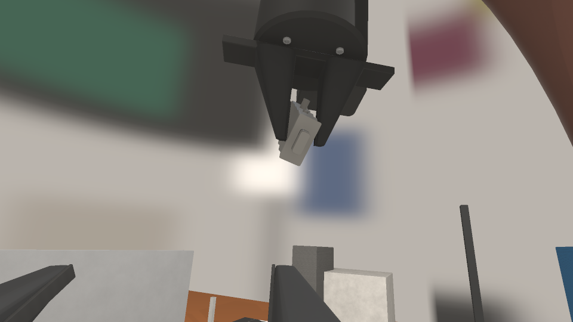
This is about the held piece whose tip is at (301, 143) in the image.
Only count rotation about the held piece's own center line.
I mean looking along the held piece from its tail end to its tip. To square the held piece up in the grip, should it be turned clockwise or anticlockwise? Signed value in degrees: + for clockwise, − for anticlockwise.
15
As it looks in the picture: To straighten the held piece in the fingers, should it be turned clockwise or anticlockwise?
Anticlockwise
